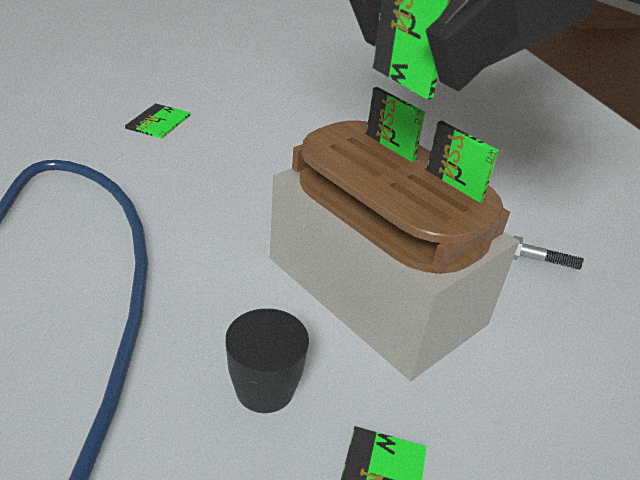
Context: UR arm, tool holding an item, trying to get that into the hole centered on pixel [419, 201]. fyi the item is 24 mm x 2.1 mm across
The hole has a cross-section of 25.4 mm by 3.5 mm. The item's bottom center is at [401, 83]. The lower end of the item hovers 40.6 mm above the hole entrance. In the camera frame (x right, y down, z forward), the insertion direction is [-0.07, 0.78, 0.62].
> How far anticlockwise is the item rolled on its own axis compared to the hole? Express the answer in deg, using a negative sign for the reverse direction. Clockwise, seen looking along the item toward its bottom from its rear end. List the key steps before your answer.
Across its bottom, its midline runs from [375, 67] to [430, 99]
Matched to the hole, that would run from [372, 68] to [432, 98]
So it's rolled about 5° clockwise
Answer: -5
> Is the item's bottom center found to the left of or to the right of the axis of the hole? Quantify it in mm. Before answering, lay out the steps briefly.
Bottom at [401, 83], hole at [419, 201]
Gap along the axis ≈ 40.6 mm
Pushed straight in, it lands at [381, 196]
Its miss has a component of 38.3 px to the left
Scale that way ≈ 3.02 px/mm
Offset = 38.3 / 3.02 = 12.7 mm
Answer: Left, 12.7 mm
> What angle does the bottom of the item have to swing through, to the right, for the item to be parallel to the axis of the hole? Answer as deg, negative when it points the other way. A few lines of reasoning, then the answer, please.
Bottom at [401, 83]
20 mm back along its center line: [413, 14]
If it were straight, that would be at [414, 14]
The difference has a component of 0.8 px to the left
At about 3.69 px/mm, that's 0.8 / 3.69 = 0.2 mm
Its rear end leans asin(0.2 / 20) = 1° that way, so its bottom points to the right
Answer: -1
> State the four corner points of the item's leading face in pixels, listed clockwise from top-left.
[372, 68], [377, 67], [433, 98], [427, 100]
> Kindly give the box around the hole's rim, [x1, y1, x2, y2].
[388, 182, 452, 221]
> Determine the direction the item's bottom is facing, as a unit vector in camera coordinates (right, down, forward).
[-0.06, 0.77, 0.63]
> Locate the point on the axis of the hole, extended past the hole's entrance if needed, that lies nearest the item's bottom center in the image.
[445, 87]
